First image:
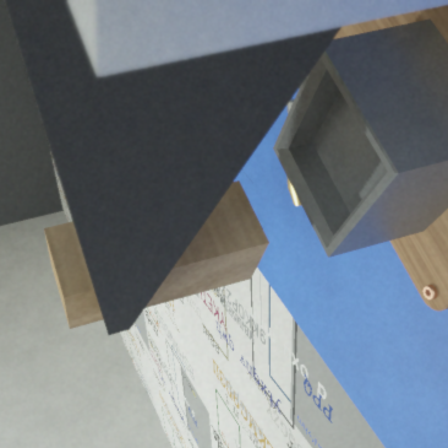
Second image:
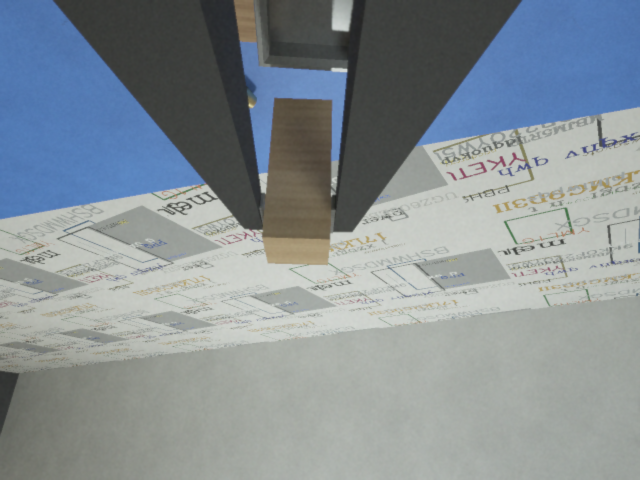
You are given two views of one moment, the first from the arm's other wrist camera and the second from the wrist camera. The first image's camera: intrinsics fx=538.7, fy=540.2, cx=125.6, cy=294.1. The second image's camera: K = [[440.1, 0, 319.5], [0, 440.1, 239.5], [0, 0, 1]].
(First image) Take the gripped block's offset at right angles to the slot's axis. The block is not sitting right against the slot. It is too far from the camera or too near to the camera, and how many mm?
Too far from the camera, by 26.7 mm.

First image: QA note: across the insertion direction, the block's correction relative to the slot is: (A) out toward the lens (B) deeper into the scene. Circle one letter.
A

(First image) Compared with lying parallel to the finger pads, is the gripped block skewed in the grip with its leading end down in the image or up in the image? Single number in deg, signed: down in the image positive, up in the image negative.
0.0

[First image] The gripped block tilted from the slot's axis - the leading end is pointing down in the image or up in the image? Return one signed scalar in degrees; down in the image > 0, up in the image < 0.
0.0

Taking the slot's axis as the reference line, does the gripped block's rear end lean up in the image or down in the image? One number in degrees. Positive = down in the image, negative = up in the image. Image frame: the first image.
0.0

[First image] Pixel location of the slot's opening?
(323, 158)

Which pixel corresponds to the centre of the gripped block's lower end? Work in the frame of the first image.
(245, 231)

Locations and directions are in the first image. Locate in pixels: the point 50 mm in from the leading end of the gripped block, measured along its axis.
(74, 275)

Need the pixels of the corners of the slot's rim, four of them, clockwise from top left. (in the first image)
(319, 69), (378, 169), (326, 237), (281, 150)

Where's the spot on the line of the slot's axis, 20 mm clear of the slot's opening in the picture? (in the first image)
(244, 177)

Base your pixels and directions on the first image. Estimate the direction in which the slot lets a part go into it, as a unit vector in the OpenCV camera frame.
[0.95, -0.26, 0.15]

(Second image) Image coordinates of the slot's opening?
(310, 28)

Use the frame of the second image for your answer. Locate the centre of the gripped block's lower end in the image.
(303, 118)

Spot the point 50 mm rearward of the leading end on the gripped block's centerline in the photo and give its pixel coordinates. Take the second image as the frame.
(297, 238)

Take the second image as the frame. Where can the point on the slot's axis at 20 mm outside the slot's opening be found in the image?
(308, 73)

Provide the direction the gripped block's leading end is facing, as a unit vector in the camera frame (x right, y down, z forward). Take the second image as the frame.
[0.02, -0.90, 0.43]

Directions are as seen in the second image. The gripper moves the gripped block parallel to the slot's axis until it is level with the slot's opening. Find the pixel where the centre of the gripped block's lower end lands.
(304, 94)

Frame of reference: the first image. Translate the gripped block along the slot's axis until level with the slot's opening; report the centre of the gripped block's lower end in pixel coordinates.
(283, 221)

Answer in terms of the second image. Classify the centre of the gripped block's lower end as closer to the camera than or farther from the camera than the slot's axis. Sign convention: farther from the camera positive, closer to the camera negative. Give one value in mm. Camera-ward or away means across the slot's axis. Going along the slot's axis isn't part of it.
29.8

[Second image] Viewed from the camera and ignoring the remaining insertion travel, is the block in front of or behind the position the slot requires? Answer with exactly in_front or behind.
behind
